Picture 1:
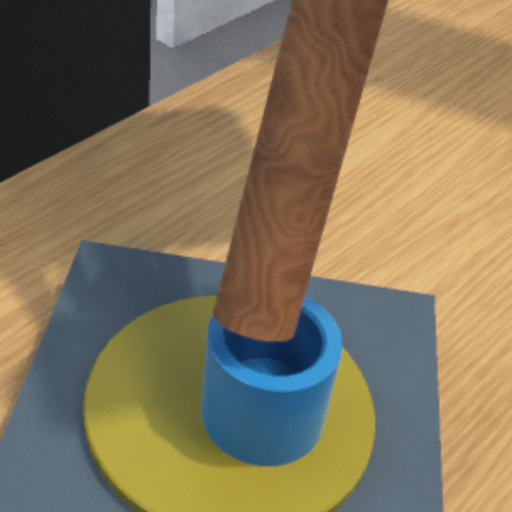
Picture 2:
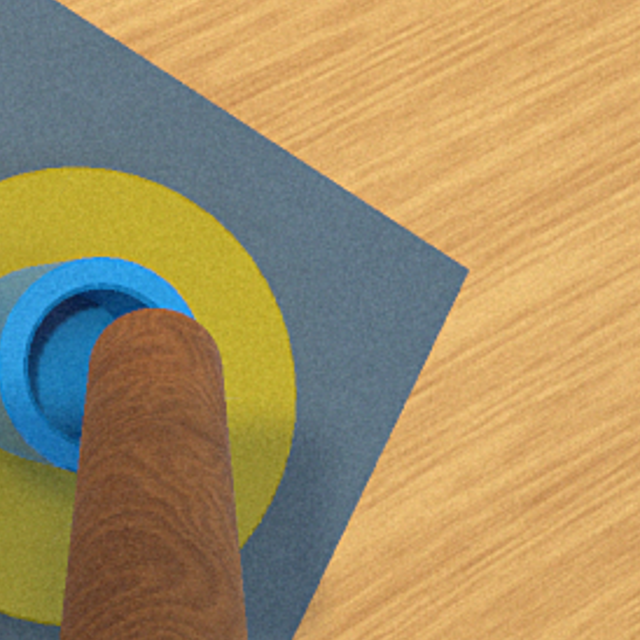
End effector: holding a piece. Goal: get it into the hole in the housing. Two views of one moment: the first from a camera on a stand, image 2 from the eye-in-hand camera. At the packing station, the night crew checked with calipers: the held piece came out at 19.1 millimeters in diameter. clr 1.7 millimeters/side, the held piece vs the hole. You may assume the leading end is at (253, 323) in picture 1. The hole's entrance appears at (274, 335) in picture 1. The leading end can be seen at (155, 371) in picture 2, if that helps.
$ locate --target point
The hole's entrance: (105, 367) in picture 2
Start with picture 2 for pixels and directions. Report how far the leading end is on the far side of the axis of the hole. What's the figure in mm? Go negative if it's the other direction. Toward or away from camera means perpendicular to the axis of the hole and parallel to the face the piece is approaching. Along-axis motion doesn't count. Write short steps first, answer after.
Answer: Picture 2: leading end at (155, 371), hole at (105, 367)
Picture 1: leading end at (253, 323), hole at (274, 335)
Let g be the gap along the axis, d the offset away from picture 2's camera, and s the offset downward in picture 2
s ≈ 0.1 mm
In picture 2 it looks 7.2 mm out along the axis: 0.3 g + 0.95 d = 7.2
In picture 1 it looks 1.9 mm out along the axis: 0.66 g - 0.32 d + 0.68 s = 1.9
Solving: g = 5.6 mm, d = 5.8 mm
Final answer: 5.8

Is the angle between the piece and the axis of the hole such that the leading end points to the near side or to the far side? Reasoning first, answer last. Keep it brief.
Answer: Leading end at (155, 371)
50 mm back along its center line: (154, 540)
If it were straight, that would be at (303, 380)
The difference has a component of 118.3 px to the near side
At about 8.15 px/mm, that's 118.3 / 8.15 = 14.5 mm
Its back end leans asin(14.5 / 50) = 17° that way, so its leading end points to the far side
Final answer: Far side

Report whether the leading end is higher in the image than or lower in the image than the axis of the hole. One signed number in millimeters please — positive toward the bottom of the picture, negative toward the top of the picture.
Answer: 0.1
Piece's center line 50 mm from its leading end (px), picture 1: (310, 109)
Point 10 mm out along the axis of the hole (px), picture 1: (279, 306)
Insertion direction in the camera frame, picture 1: [-0.03, 0.74, 0.67]
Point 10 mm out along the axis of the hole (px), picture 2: (126, 368)
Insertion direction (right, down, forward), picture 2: [-0.38, -0.12, 0.92]
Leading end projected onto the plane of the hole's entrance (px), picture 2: (143, 370)
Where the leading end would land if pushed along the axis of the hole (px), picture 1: (251, 339)

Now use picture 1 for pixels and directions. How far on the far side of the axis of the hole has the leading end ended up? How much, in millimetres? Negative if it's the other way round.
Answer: -2.3

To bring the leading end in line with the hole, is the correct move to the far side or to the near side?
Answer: Far side
